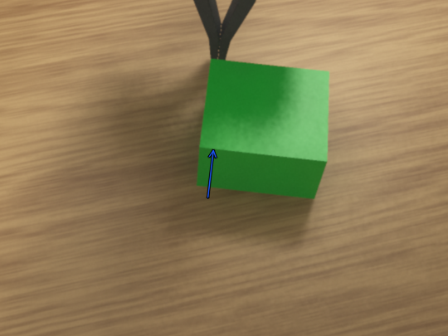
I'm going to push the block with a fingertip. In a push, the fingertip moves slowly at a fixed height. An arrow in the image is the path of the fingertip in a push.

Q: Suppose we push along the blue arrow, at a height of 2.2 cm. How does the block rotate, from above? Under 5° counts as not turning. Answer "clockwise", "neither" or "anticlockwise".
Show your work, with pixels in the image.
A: The push goes from (207, 197) to (213, 150).
In the image, it goes mostly up.
The center of mass is at (262, 128).
The push's line passes left of the center of mass.
Pushing up, left of the center of mass, turns it clockwise.
Answer: clockwise
